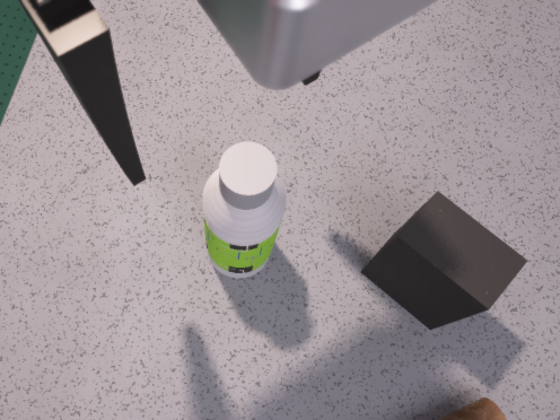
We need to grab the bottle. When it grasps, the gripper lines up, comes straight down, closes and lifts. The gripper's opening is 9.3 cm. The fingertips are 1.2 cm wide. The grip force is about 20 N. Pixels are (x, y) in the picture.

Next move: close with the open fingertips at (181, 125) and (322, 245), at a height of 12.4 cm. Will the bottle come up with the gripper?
Yes.
